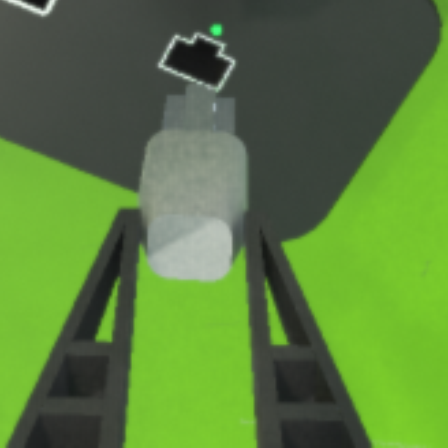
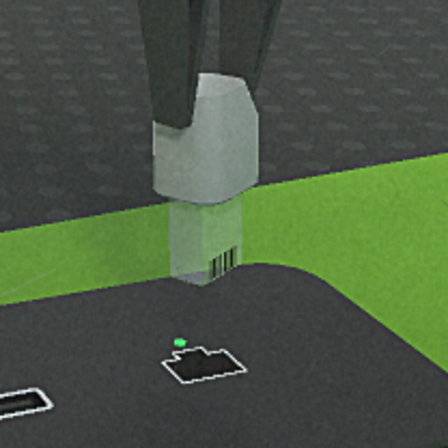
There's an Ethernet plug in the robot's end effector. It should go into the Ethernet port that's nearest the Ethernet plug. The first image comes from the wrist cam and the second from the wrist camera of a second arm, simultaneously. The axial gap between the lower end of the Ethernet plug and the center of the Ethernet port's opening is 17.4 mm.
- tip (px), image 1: [201, 112]
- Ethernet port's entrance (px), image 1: [197, 63]
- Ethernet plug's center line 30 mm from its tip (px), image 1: [190, 235]
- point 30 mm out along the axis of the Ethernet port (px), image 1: [194, 176]
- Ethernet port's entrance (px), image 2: [204, 366]
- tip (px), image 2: [206, 270]
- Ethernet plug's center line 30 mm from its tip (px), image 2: [205, 99]
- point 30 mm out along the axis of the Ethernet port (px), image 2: [222, 207]
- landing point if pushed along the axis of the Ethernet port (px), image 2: [196, 359]
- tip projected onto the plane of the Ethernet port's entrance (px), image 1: [202, 53]
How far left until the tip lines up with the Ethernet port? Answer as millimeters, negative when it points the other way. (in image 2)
-1.5
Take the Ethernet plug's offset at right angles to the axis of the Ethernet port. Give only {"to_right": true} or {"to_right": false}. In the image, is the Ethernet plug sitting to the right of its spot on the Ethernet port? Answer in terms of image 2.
{"to_right": false}
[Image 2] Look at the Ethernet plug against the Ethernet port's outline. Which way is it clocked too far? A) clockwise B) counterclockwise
B
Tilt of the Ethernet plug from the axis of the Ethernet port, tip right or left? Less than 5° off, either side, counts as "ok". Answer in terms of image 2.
right
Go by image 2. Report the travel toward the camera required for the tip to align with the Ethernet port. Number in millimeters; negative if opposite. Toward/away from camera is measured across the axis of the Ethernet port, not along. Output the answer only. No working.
2.0
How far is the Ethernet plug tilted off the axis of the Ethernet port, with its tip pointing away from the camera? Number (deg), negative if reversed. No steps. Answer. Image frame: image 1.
6
